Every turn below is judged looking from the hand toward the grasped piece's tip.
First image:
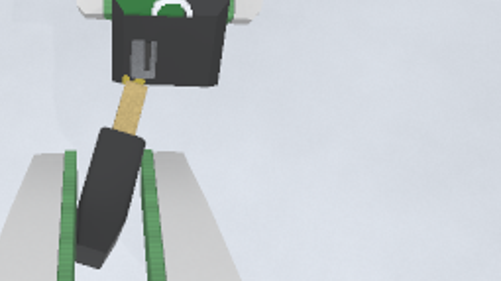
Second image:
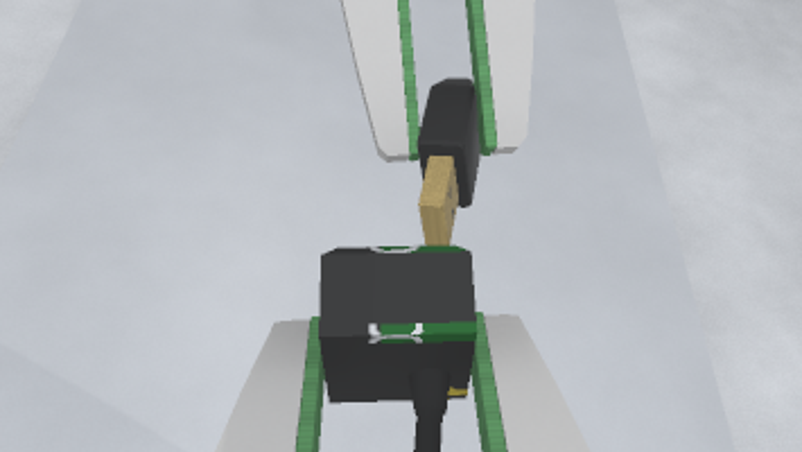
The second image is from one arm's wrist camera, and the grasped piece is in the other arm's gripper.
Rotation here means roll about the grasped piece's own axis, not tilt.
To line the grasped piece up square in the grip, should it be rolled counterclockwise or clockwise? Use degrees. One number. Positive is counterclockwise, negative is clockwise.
7
